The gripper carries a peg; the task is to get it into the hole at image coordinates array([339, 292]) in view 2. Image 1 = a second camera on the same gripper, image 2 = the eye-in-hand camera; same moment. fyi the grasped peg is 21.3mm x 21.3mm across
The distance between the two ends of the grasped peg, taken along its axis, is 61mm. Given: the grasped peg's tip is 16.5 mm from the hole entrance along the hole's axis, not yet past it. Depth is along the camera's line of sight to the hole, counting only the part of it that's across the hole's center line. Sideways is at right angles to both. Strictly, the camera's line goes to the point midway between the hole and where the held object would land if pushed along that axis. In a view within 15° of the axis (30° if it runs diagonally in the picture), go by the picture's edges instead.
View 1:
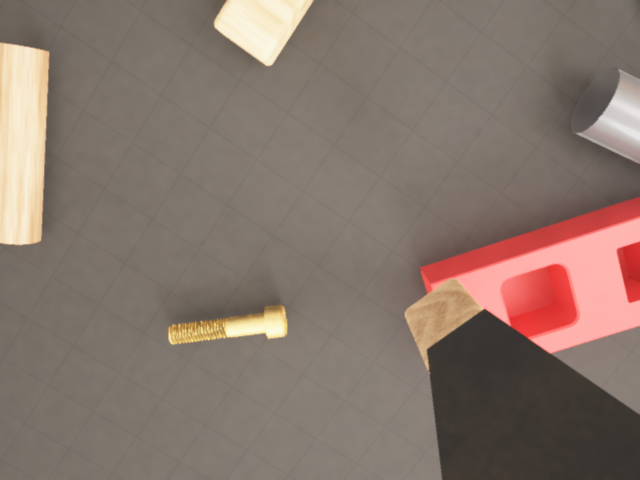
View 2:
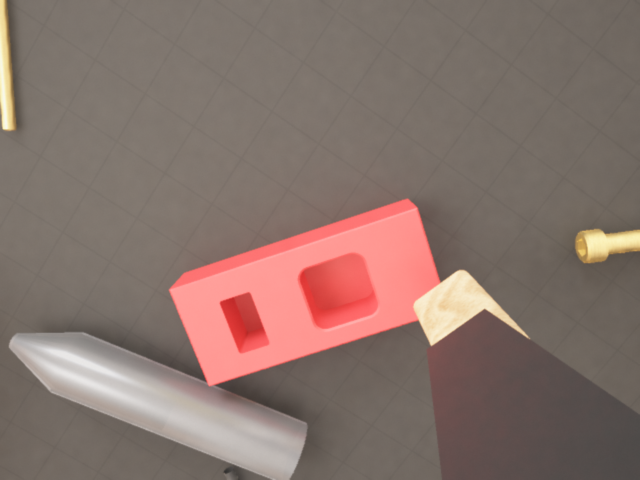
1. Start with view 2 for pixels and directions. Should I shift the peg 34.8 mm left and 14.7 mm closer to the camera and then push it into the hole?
Not yet. Twist the peg 19° clockwise, as seen from its tail end. Then make that move, and guide it straight in.
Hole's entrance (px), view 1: (540, 302)
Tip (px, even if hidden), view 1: (445, 317)
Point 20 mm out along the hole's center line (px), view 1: (563, 322)
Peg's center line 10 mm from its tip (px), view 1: (452, 328)
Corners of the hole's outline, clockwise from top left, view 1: (498, 282), (564, 261), (580, 322), (515, 342)
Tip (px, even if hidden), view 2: (454, 309)
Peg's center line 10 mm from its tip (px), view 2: (462, 320)
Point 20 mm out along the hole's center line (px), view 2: (340, 311)
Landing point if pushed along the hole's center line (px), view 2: (443, 294)
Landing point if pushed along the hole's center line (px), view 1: (435, 301)
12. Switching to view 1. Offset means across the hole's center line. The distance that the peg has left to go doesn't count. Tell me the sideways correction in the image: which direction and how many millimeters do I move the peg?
Right, 37.7 mm
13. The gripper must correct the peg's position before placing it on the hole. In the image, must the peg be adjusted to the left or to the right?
To the right
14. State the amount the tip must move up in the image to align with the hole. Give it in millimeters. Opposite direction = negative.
-0.5
